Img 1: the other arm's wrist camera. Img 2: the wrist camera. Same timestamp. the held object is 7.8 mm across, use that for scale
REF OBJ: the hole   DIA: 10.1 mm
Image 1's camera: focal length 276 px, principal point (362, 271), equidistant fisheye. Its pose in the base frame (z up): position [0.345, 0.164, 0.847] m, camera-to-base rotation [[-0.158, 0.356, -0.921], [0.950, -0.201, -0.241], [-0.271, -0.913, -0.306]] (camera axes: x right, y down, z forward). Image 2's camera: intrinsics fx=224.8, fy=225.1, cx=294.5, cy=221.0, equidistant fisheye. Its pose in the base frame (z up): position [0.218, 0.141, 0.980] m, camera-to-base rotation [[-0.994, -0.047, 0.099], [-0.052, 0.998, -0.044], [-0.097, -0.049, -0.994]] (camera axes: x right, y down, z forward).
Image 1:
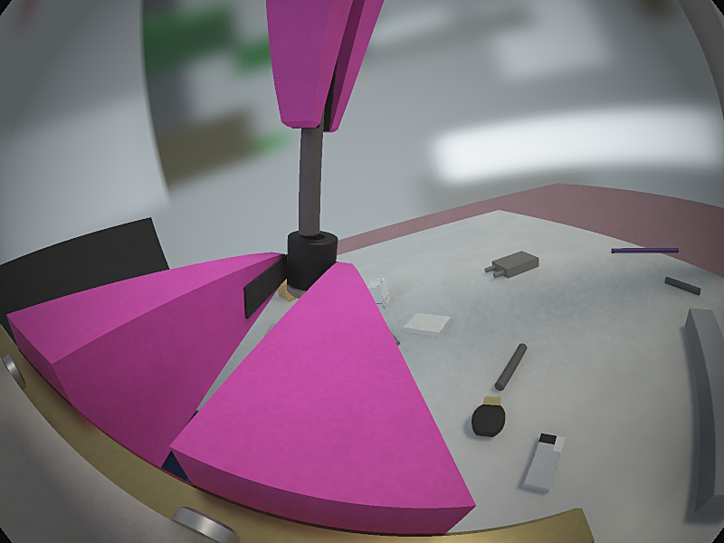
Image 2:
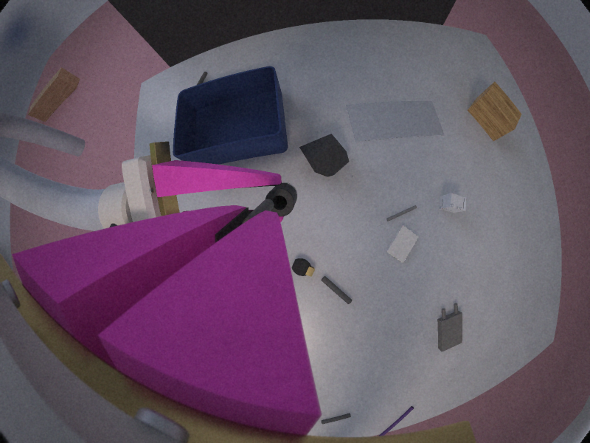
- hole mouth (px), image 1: (313, 236)
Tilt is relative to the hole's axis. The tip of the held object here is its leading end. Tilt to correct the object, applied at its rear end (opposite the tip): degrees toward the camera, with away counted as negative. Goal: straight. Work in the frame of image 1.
4°
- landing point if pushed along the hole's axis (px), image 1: (308, 241)
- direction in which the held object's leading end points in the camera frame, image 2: [0.06, -0.27, 0.96]
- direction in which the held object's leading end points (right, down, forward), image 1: [-0.05, 0.95, 0.32]
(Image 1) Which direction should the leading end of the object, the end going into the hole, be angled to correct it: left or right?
left
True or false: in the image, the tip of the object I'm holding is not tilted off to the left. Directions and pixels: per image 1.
True
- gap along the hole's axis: 3 mm
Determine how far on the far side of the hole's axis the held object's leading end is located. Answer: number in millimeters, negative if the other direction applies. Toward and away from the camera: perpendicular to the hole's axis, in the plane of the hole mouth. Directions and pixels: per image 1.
-7
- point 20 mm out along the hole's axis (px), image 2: (273, 211)
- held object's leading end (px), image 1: (309, 234)
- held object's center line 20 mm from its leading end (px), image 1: (310, 179)
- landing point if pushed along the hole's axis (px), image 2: (269, 203)
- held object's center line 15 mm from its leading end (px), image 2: (263, 209)
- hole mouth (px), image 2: (279, 202)
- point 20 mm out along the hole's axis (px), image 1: (316, 185)
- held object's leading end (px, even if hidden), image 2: (268, 204)
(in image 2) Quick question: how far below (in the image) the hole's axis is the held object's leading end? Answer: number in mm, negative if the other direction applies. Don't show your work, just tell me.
+1
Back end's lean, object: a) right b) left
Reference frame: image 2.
a
